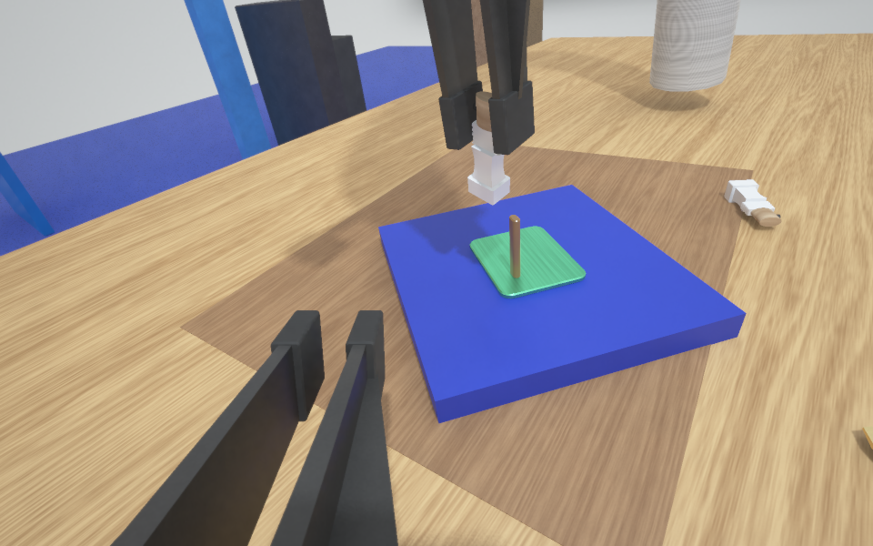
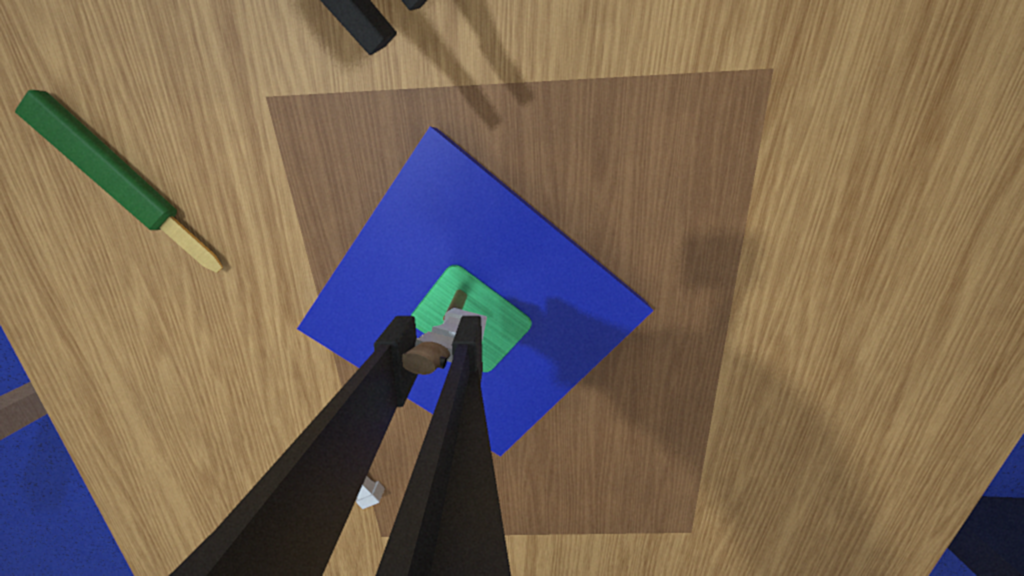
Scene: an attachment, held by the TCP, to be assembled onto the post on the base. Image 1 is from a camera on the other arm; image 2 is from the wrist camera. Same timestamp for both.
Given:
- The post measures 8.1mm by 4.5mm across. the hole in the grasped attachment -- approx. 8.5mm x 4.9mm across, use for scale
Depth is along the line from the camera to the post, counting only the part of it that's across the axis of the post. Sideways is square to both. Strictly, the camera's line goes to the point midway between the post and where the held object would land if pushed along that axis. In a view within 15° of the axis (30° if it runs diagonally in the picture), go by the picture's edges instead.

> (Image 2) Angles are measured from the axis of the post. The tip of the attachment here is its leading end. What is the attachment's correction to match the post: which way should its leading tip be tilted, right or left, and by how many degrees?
Left, 14 degrees
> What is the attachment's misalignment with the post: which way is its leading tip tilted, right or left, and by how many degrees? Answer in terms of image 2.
Right, 14 degrees
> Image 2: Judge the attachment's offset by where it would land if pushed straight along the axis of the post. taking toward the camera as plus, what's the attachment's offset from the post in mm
+9.6 mm
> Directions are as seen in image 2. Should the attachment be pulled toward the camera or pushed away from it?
pushed
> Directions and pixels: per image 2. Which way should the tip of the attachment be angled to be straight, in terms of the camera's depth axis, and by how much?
Toward the camera, 8°
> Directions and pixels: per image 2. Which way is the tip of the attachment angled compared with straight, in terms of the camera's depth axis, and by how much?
Away from the camera, 8°
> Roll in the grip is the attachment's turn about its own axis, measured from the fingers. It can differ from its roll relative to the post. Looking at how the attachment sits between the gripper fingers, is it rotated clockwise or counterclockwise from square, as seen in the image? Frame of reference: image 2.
Clockwise
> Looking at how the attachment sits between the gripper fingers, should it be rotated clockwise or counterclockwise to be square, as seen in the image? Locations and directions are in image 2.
Counterclockwise
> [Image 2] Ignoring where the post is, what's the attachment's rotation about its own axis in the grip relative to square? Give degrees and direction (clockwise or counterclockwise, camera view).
12° clockwise
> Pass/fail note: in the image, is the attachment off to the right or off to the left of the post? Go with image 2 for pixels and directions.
Off to the right
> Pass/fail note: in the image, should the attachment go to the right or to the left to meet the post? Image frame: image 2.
To the left
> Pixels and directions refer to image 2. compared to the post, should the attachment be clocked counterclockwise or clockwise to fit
clockwise
